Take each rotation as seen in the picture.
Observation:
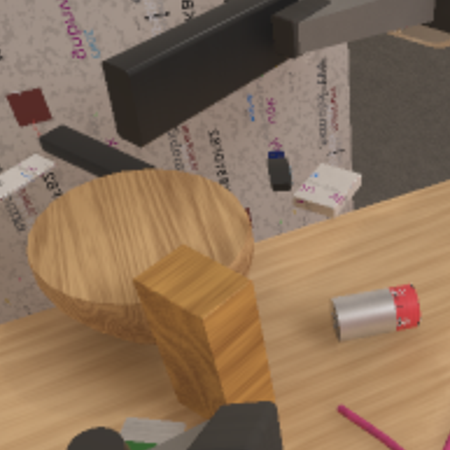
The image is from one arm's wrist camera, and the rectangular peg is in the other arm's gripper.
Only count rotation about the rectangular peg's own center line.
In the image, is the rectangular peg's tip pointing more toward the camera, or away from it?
toward
